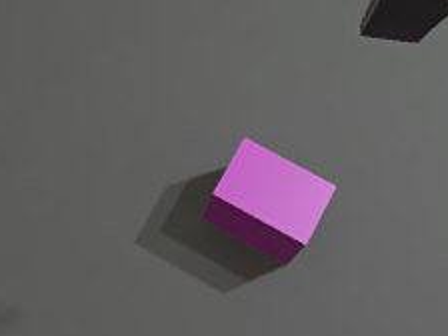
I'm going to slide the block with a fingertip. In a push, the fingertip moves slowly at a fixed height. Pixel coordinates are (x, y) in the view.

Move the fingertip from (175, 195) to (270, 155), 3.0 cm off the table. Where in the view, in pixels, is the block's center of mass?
(266, 202)

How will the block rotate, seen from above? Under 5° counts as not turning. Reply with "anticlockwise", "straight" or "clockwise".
clockwise
